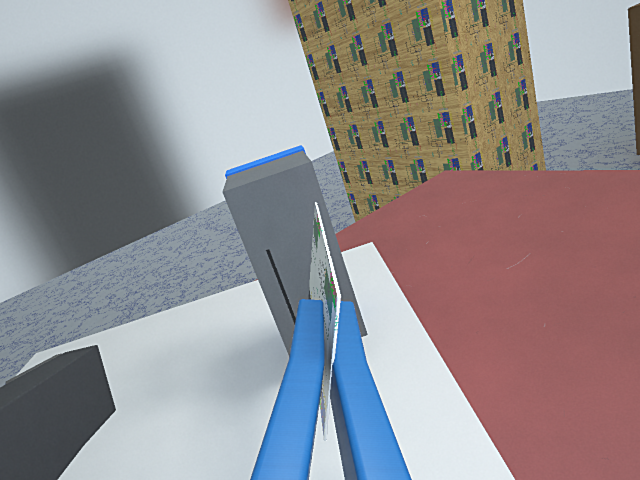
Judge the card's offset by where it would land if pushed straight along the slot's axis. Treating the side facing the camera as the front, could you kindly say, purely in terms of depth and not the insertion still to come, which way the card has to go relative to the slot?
Toward the back

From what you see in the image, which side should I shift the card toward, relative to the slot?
The left

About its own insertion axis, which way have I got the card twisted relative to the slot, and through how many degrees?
Clockwise, through 21 degrees.

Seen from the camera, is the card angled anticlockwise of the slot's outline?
No

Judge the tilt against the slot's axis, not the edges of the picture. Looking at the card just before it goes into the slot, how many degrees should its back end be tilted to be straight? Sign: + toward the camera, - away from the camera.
+3°

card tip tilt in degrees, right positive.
4
